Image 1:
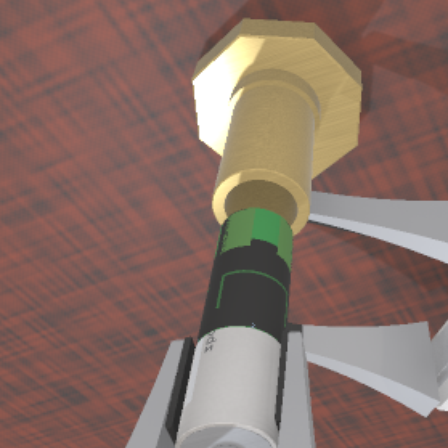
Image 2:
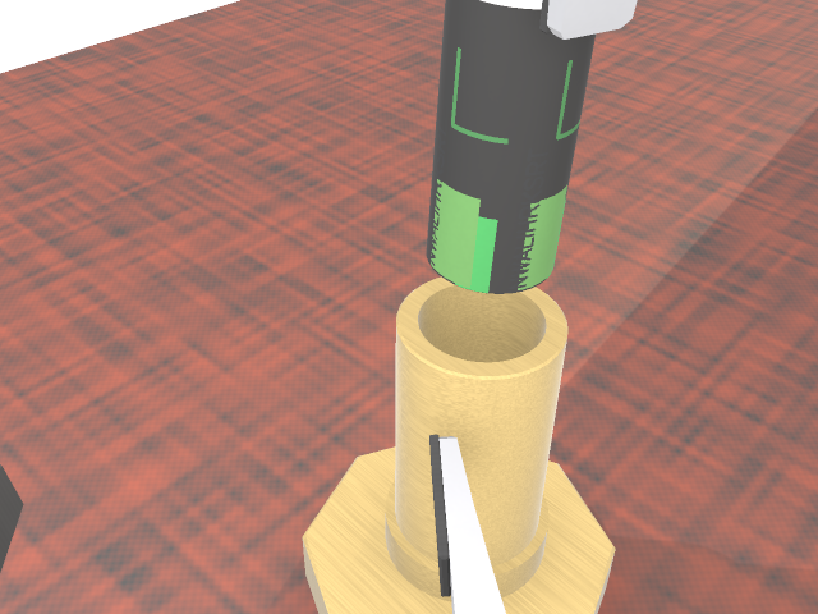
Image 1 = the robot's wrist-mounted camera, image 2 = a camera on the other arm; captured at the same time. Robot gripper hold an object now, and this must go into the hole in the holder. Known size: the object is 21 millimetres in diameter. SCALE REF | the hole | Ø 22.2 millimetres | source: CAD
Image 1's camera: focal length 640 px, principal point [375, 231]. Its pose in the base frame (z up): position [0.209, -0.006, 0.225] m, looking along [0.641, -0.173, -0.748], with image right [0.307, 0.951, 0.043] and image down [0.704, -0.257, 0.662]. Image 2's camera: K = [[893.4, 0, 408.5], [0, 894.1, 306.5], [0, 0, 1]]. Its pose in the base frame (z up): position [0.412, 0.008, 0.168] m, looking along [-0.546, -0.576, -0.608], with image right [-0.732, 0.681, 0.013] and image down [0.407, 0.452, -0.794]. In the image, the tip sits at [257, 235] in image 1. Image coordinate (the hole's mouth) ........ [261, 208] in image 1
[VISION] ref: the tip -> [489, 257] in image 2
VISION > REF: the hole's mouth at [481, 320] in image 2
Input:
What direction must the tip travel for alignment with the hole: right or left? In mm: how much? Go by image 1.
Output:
right, 0.1 mm

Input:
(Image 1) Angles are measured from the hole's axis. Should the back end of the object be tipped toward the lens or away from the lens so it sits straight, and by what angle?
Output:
Away from the lens, 2.2°

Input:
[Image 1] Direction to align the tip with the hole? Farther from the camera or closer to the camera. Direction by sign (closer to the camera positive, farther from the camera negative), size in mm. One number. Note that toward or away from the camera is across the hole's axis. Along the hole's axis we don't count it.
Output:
-0.5
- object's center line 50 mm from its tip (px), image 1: [237, 375]
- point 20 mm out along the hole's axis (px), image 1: [254, 254]
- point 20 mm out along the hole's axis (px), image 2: [489, 221]
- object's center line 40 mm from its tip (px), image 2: [520, 16]
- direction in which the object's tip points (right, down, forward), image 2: [-0.05, 0.80, 0.60]
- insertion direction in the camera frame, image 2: [-0.01, 0.79, 0.61]
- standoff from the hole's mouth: 12.9 mm
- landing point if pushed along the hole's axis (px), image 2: [484, 319]
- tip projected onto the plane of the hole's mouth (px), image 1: [261, 207]
